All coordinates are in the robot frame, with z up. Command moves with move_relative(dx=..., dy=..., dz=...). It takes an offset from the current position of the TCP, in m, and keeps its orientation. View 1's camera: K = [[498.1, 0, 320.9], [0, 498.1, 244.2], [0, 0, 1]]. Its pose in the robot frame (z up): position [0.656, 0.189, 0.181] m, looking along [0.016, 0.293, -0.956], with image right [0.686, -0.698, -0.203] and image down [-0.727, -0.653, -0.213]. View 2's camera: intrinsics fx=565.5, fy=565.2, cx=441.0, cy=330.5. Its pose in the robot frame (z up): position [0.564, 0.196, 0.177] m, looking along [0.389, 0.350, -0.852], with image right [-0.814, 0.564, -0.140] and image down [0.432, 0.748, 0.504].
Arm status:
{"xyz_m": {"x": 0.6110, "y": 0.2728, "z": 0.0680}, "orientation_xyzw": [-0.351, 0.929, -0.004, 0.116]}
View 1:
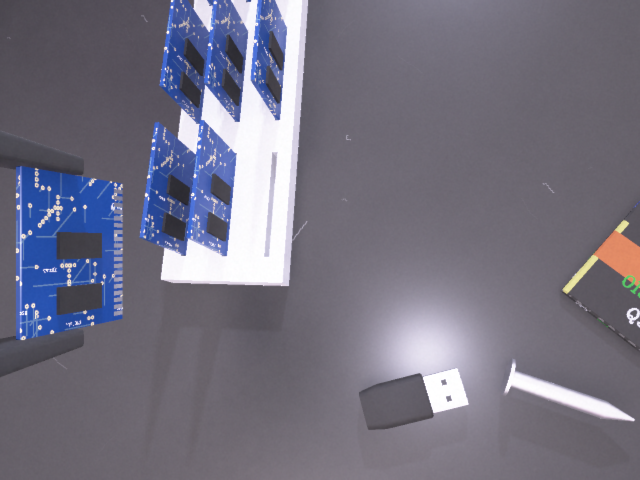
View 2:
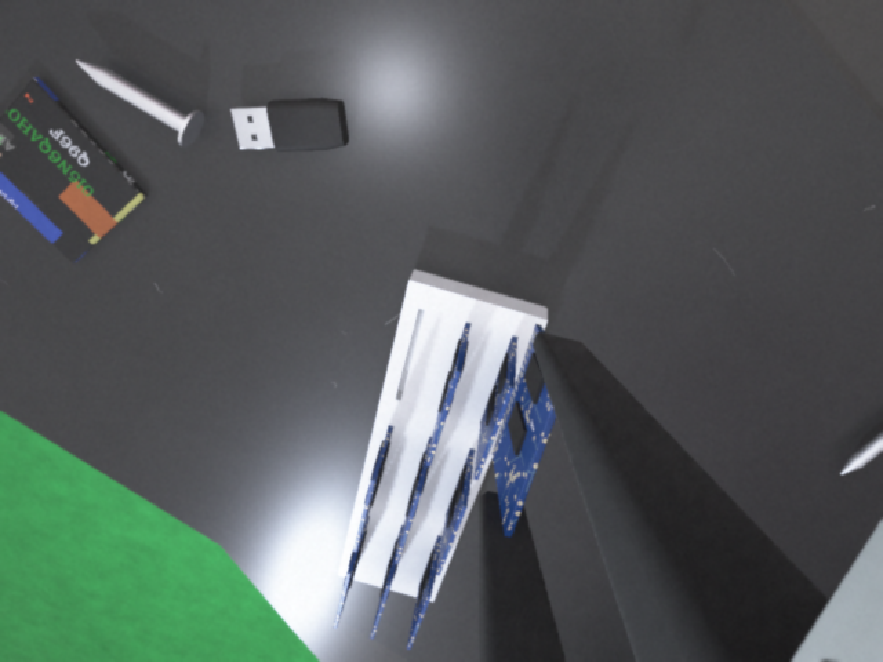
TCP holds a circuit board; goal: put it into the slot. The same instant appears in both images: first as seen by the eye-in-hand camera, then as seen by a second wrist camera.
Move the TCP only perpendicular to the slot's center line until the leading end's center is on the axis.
move_relative(dx=0.0417, dy=-0.0065, dz=0.0000)
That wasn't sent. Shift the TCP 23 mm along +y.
move_relative(dx=0.0000, dy=0.0230, dz=0.0000)
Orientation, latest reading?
[-0.351, 0.929, -0.004, 0.116]
